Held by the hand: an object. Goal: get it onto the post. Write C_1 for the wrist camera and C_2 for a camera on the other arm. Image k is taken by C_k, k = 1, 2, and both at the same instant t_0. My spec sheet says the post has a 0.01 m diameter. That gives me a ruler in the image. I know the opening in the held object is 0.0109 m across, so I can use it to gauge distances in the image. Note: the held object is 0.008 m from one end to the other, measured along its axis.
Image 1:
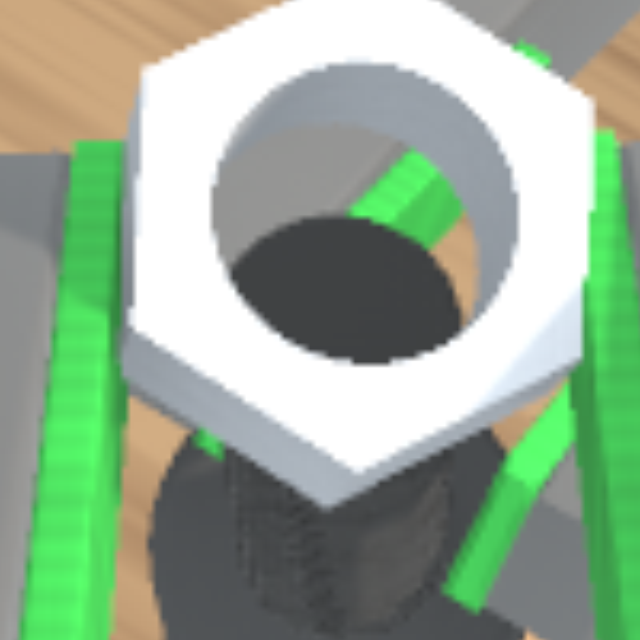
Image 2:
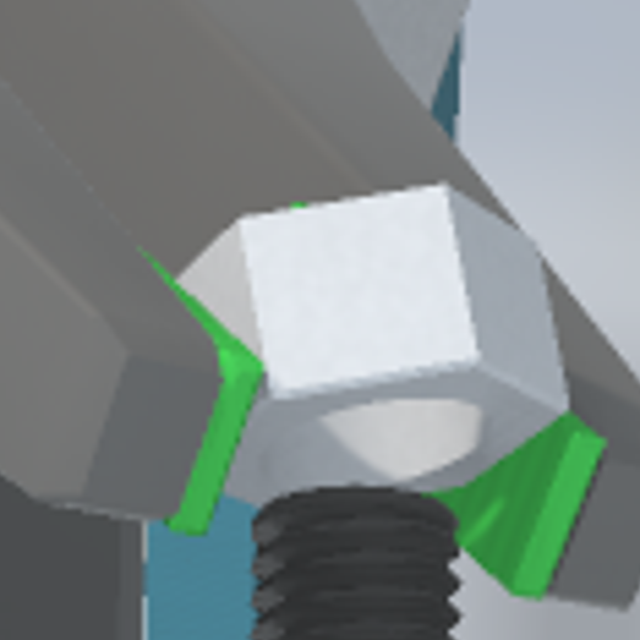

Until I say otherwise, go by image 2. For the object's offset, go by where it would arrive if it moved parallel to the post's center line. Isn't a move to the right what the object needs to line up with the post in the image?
No
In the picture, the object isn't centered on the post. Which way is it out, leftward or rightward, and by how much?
Rightward, 0.9 mm
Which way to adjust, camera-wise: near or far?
Far.
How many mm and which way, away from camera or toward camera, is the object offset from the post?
1.4 mm toward the camera.
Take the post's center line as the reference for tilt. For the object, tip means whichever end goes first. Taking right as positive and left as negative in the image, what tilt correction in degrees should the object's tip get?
-10.1°
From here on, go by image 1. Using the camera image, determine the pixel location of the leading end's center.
(334, 264)
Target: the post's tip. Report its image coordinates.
(335, 330)
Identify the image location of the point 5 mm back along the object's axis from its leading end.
(352, 234)
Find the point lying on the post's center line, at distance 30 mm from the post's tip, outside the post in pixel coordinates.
(326, 26)
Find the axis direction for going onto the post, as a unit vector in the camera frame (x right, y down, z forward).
[0.01, 0.34, 0.94]
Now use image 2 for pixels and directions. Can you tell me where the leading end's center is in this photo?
(374, 445)
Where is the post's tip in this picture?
(355, 516)
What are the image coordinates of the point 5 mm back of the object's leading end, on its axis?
(355, 344)
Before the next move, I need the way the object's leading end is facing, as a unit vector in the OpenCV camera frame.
[0.17, 0.97, -0.16]
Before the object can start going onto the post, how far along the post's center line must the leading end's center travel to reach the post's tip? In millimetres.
2.9 mm
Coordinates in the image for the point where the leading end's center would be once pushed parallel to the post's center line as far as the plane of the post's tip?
(374, 506)
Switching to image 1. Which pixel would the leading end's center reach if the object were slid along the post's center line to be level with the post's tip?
(334, 289)
